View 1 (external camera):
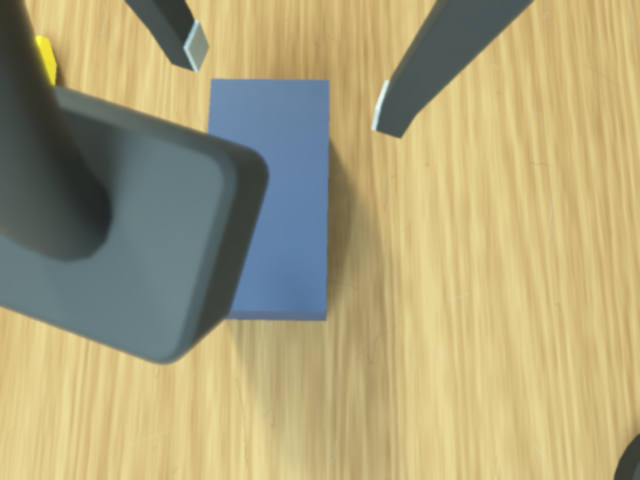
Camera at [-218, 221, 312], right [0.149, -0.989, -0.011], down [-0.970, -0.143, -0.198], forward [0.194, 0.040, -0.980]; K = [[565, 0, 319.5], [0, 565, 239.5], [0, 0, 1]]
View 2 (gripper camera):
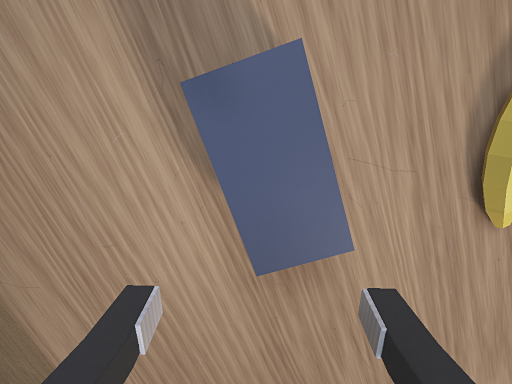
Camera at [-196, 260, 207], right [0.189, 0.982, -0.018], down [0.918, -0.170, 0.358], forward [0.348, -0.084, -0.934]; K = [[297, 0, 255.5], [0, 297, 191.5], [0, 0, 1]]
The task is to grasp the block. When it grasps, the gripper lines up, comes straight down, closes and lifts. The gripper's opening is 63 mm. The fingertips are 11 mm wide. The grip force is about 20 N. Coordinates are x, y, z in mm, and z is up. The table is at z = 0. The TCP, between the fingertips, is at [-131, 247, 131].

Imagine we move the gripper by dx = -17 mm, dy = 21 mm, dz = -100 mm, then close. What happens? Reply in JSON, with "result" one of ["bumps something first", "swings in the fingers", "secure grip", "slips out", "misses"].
{"result": "bumps something first"}

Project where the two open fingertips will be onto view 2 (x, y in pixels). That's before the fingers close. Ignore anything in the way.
[237, 157] and [342, 157]

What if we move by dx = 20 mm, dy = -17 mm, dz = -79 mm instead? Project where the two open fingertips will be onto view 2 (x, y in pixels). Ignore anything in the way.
[185, 237] and [291, 238]

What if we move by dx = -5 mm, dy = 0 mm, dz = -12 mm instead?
[167, 265] and [348, 267]

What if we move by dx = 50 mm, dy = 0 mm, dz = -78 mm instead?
[224, 275] and [325, 276]

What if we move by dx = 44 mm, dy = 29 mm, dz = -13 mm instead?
[273, 353] and [430, 355]

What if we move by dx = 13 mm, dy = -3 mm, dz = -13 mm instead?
[175, 304] and [343, 306]

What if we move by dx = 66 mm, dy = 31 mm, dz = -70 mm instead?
[278, 297] and [382, 298]

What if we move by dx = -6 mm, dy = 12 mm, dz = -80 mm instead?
[223, 189] and [336, 190]
